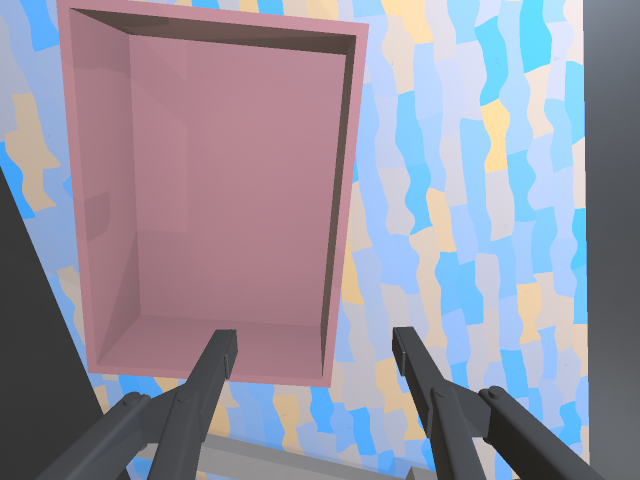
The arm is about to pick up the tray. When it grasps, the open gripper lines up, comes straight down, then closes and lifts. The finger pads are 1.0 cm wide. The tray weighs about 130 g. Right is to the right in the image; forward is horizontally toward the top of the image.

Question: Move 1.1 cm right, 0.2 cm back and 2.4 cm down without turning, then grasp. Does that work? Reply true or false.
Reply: true

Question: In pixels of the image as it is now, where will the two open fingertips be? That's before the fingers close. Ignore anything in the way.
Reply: [272, 316] and [406, 314]

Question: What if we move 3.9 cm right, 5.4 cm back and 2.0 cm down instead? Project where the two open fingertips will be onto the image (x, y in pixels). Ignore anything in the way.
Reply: [333, 420] and [460, 417]

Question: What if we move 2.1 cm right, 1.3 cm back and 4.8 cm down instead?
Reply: [297, 314] and [415, 313]

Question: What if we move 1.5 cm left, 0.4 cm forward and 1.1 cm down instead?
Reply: [203, 318] and [350, 316]
